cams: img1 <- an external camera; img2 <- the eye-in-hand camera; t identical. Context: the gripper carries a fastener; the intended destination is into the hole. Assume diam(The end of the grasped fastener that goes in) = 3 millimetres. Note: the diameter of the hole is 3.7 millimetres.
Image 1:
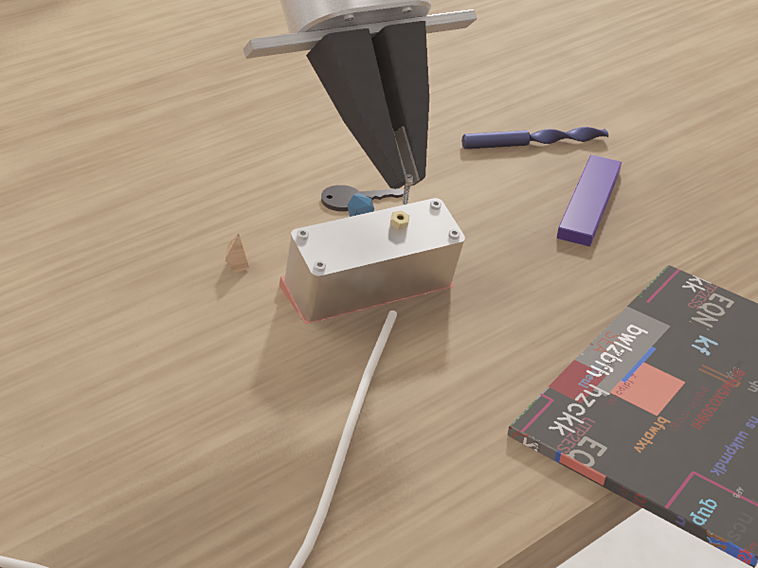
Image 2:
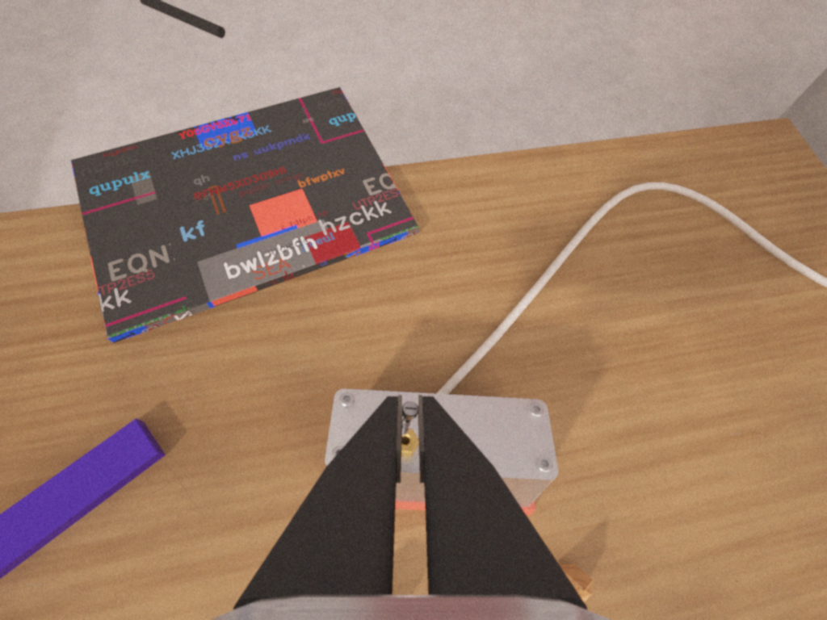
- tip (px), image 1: [404, 203]
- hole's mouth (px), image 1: [400, 216]
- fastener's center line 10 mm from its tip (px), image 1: [406, 190]
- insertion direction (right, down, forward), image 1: [-0.15, 0.65, 0.74]
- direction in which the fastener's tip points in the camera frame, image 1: [-0.08, 0.63, 0.77]
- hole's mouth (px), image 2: [405, 439]
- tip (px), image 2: [403, 431]
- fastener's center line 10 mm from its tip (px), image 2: [407, 419]
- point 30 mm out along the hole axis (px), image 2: [409, 404]
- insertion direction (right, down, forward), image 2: [-0.05, 0.62, 0.79]
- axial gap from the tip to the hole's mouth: 9.6 mm
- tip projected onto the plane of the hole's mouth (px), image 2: [402, 441]
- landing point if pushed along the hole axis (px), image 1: [401, 215]

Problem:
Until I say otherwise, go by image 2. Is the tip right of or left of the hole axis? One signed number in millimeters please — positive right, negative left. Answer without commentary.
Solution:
-1.1

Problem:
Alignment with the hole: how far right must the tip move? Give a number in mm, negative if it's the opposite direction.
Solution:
1.1

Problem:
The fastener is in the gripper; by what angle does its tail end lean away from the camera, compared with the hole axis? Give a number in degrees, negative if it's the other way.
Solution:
0

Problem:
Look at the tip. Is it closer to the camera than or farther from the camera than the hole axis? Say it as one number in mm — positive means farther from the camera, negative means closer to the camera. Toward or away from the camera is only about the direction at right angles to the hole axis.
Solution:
-0.8

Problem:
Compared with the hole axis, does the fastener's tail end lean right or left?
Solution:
right

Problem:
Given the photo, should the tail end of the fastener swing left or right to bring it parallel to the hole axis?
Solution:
left

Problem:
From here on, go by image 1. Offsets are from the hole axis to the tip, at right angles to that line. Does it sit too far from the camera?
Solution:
Yes.

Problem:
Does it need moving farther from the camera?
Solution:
No.
